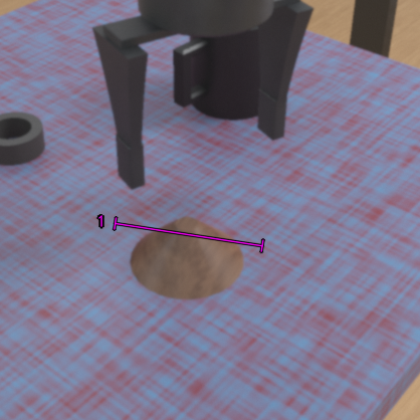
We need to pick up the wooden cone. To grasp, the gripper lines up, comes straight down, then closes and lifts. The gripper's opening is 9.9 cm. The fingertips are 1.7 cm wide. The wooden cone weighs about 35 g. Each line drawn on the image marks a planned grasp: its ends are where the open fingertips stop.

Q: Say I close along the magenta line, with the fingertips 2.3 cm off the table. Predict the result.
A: It slips out of the fingers as they lift.
